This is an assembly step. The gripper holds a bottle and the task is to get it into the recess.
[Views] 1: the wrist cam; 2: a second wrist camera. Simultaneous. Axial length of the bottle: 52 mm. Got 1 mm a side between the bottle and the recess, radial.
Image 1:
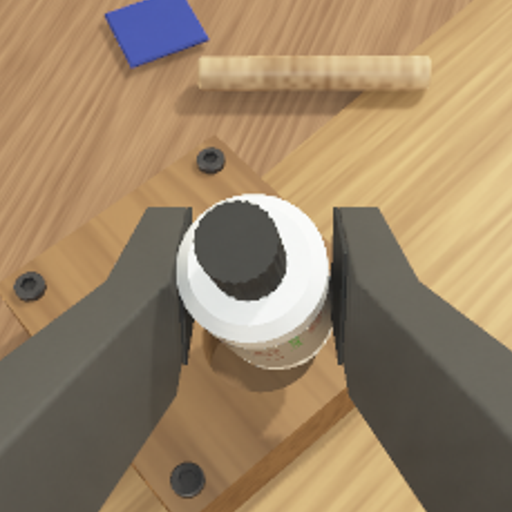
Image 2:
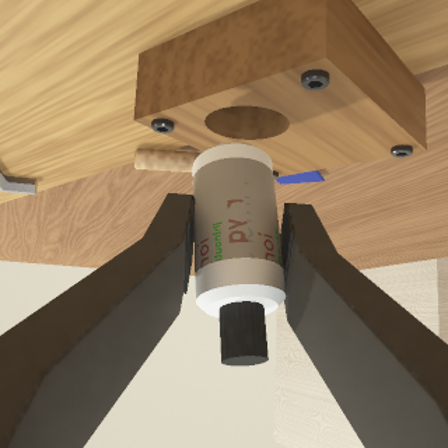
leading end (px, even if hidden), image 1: [278, 313]
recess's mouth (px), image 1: [260, 336]
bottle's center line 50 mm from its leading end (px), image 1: [238, 245]
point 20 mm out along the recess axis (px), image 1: [256, 289]
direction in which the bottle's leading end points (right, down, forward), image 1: [0.11, 0.22, 0.97]
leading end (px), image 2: [232, 161]
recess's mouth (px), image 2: [247, 124]
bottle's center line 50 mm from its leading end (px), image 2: [244, 350]
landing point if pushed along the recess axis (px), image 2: [233, 123]
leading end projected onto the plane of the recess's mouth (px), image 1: [279, 336]

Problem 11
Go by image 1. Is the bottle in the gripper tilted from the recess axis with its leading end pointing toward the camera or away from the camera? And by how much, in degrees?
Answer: away, 15°

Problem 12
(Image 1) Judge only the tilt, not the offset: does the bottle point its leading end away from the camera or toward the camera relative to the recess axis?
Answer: away

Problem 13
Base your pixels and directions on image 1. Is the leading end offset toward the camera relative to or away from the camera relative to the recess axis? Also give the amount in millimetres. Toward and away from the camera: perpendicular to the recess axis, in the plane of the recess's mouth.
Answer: toward, 0.2 mm
